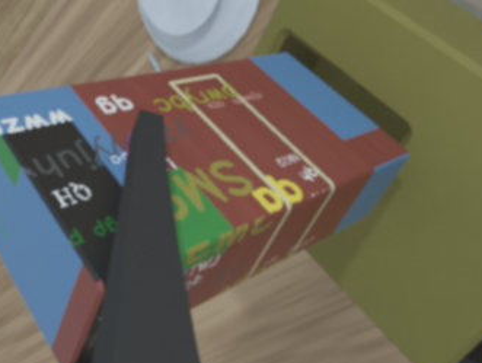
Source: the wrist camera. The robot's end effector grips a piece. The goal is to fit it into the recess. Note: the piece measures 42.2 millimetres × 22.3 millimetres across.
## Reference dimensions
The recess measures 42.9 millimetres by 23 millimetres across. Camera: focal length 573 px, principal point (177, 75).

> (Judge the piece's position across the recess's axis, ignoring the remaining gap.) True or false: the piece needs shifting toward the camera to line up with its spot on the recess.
False
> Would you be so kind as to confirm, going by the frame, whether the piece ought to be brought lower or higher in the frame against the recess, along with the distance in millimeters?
Higher, 5.2 mm
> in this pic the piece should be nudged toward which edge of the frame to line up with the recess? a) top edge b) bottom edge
a
